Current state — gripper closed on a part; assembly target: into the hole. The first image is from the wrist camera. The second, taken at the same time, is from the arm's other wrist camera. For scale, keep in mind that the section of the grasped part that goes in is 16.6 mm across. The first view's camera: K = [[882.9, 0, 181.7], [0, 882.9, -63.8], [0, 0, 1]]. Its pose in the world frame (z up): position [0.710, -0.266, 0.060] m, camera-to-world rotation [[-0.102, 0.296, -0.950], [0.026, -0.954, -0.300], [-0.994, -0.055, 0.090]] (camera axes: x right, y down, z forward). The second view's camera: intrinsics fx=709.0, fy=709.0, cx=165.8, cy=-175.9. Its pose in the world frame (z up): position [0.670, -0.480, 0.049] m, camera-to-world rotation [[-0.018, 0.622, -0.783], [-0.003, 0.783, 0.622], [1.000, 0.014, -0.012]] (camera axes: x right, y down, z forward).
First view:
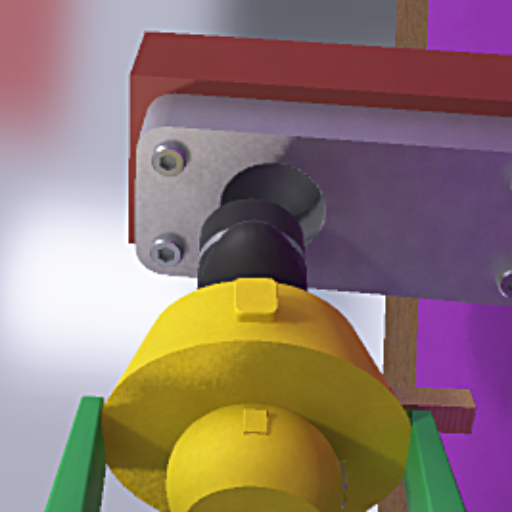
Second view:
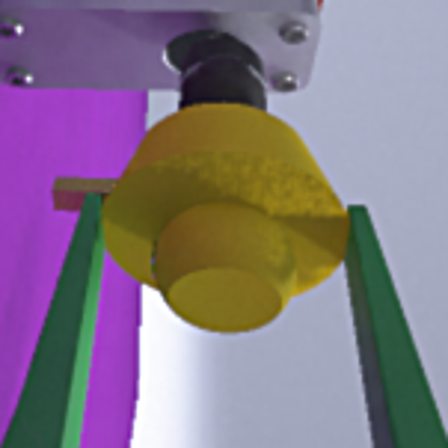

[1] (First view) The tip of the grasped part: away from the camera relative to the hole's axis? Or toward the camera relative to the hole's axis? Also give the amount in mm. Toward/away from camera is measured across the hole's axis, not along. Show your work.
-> The first view: tip at x=251, y=235, hole at x=272, y=209
The second view: tip at x=222, y=66, hole at x=205, y=55
Let g be the gap along the axis, d the offset away from the first view's camera, and s the offset to the right in the first view
s ≈ -3.2 mm
In the first view it looks 4.1 mm out along the axis: 0.56 g + 0.83 d + 0.02 s = 4.1
In the second view it looks 2.2 mm out along the axis: 0.83 g - 0.55 d - 0.01 s = 2.2
Solving: g = 4.1 mm, d = 2.2 mm
Final answer: 2.2 mm away
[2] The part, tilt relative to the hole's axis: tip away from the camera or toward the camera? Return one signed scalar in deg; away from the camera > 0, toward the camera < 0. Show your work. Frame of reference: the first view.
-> If it were straight, the part would be seen about 36° from end-on
It's seen about 47° from end-on
Its rear end leans 47 - 36 = 11° away from the camera, so its tip points toward the camera
Final answer: -11
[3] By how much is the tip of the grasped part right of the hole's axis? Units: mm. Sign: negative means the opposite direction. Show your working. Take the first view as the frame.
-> Tip at x=251, y=235, hole at x=272, y=209
Gap along the axis ≈ 4.1 mm
Pushed straight in, it lands at x=252, y=220
Its miss has a component of 19.8 px left
Scale that way ≈ 6.11 px/mm
Offset = 19.8 / 6.11 = 3.2 mm
Final answer: -3.2
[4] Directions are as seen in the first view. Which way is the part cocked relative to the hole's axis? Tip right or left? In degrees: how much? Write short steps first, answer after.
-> Tip at x=251, y=235
30 mm back along its center line: x=253, y=411
If it were straight, that would be at x=245, y=379
The difference has a component of 9.0 px right
At about 7.76 px/mm, that's 9.0 / 7.76 = 1.2 mm
Its rear end leans asin(1.2 / 30) = 2° that way, so its tip points left
Final answer: 2 deg left
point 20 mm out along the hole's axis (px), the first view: x=271, y=292
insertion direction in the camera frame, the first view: [0.10, -0.30, 0.95]
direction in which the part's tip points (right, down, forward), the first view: [0.06, -0.47, 0.88]
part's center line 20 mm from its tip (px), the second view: x=223, y=153
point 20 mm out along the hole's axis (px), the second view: x=208, y=149
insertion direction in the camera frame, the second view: [0.02, -0.62, 0.78]
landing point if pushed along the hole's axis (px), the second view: x=221, y=48
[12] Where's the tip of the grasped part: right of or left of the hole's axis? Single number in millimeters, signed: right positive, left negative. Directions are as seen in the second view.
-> 3.3
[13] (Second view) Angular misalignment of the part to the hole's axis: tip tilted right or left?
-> right
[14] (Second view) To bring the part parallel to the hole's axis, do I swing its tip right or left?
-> left
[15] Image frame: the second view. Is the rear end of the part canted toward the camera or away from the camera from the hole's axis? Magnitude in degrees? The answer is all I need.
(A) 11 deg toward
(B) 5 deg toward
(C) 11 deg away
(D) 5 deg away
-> A
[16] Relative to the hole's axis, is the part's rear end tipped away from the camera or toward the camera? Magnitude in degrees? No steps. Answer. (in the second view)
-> 11 deg toward
